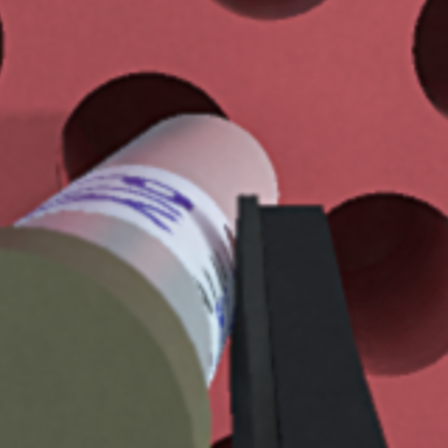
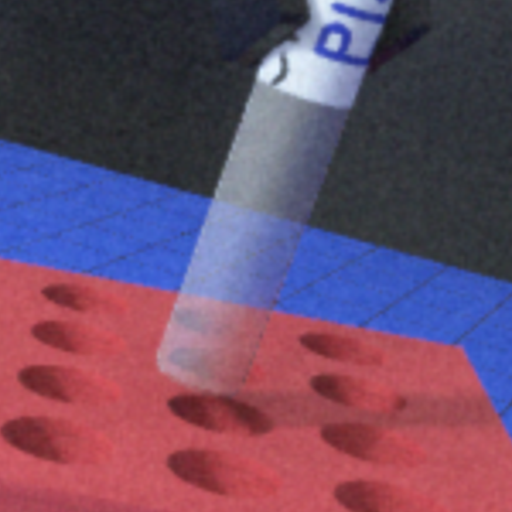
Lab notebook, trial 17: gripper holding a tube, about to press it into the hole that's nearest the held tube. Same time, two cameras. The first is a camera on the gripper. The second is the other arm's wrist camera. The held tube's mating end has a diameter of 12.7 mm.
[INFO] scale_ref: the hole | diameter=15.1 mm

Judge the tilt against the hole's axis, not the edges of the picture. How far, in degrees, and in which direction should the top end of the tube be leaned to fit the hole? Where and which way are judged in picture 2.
8° to the left
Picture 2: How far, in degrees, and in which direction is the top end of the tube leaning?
8° to the right
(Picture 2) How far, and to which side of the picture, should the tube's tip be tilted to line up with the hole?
8° to the right
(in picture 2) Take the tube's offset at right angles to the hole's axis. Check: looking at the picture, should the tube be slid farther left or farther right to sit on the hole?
Farther right
